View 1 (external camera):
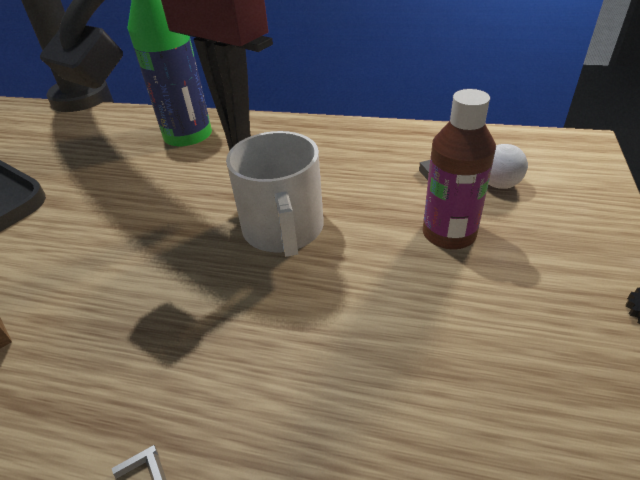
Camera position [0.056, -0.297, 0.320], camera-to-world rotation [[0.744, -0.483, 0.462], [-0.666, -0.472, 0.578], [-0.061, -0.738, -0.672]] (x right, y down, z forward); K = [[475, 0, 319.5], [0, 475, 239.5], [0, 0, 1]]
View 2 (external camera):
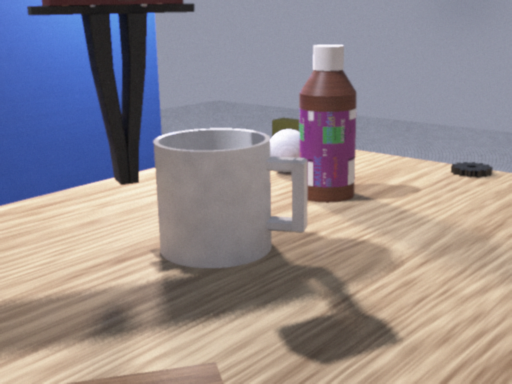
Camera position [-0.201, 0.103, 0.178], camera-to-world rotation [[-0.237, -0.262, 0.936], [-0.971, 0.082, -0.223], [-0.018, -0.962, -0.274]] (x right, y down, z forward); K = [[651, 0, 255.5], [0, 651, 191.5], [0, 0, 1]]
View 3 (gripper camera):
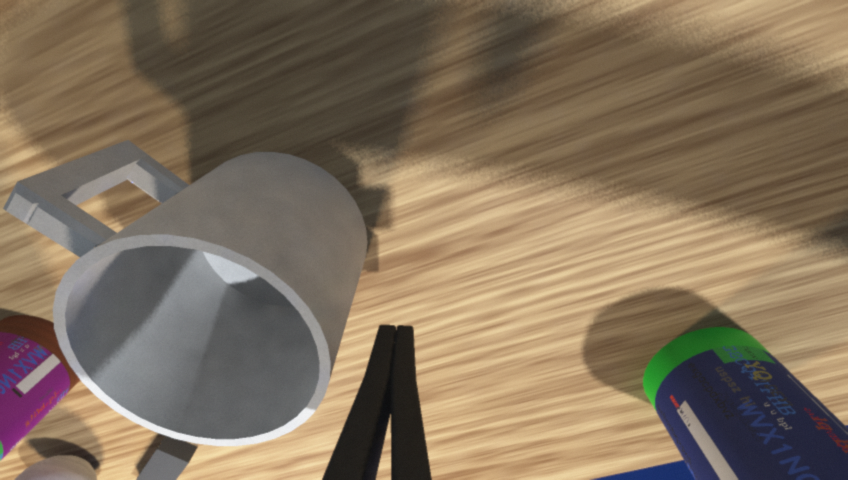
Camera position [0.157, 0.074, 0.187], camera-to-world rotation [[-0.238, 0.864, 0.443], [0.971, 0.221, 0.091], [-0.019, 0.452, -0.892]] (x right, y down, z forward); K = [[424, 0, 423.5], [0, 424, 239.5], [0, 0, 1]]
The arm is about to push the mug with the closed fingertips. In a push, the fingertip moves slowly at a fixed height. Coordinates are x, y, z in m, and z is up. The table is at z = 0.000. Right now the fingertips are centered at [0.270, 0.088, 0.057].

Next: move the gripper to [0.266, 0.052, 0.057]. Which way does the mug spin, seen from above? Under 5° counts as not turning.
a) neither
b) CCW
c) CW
a
